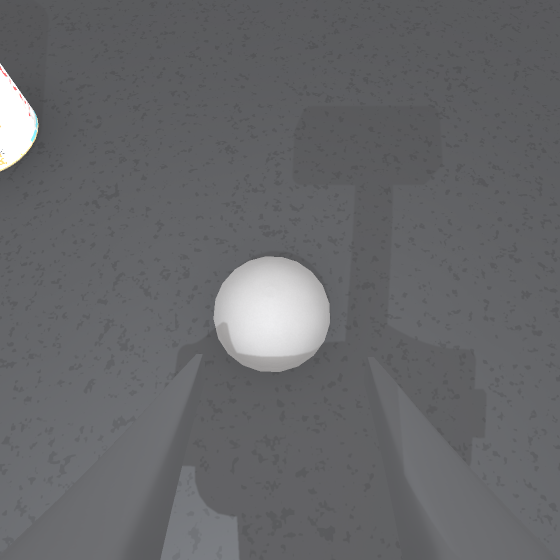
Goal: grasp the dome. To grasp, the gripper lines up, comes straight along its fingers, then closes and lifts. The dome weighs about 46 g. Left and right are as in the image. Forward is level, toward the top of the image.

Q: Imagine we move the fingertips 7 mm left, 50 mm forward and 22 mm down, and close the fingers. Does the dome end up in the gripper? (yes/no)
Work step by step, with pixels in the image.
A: Open fingertips: (205, 276) and (334, 279)
Their height above the table: 32 mm
Way in: clear.
The fingers overlap it by 10 mm from their tips.
They meet a corner or a slope.
That's too steep for friction to hold.
Answer: no
